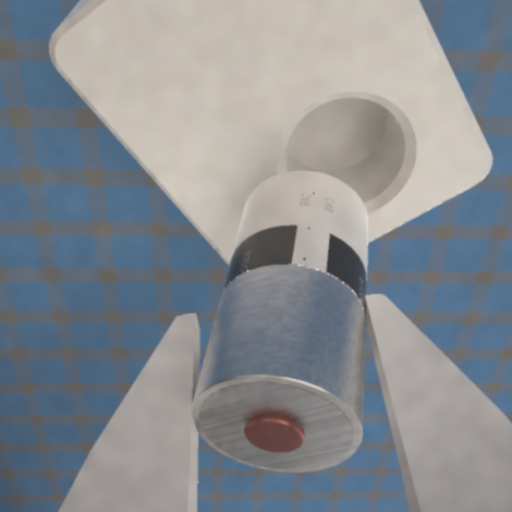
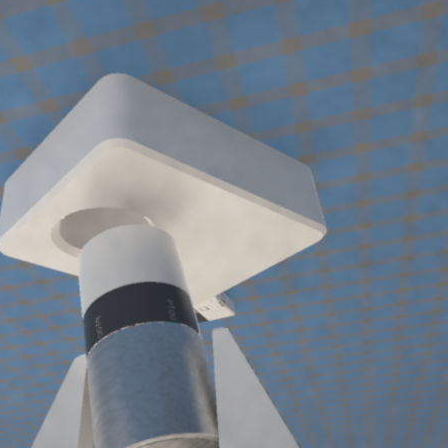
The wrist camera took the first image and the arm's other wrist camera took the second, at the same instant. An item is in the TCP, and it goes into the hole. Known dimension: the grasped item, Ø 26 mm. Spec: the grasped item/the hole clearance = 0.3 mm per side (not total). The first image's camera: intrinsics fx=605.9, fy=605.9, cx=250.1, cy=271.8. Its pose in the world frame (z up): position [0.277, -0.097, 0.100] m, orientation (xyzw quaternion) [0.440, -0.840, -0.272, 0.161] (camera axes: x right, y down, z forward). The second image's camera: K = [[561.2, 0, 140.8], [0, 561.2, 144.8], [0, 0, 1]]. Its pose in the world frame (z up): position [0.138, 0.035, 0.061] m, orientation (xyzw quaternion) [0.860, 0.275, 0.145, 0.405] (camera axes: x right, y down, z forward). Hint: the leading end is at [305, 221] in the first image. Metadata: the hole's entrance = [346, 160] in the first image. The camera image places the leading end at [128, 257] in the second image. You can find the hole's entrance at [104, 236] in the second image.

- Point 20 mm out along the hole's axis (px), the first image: [362, 207]
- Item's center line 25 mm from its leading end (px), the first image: [292, 308]
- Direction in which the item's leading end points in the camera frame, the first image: [0.16, -0.69, 0.71]
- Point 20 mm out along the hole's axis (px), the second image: [103, 303]
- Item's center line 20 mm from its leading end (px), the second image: [140, 326]
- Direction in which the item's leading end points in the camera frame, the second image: [-0.16, -0.64, 0.75]
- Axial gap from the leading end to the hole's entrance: 0.0124 m
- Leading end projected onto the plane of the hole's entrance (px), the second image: [127, 216]
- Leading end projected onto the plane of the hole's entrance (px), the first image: [299, 192]
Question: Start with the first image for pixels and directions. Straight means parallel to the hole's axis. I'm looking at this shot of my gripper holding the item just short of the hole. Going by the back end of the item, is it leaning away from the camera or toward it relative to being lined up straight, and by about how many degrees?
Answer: Away from the camera, 3.7°
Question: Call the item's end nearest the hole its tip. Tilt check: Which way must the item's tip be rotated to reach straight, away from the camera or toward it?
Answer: The tip must be rotated 3.7° away from the camera.
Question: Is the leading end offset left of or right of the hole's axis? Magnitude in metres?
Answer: 0.0117 m left
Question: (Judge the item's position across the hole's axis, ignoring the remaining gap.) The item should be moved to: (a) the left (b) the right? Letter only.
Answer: b
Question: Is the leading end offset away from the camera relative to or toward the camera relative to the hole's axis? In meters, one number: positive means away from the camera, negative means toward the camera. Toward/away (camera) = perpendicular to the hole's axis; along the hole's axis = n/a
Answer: +0.0046
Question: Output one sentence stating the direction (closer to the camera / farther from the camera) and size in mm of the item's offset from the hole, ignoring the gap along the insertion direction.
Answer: The item is 4.6 mm farther from the camera.
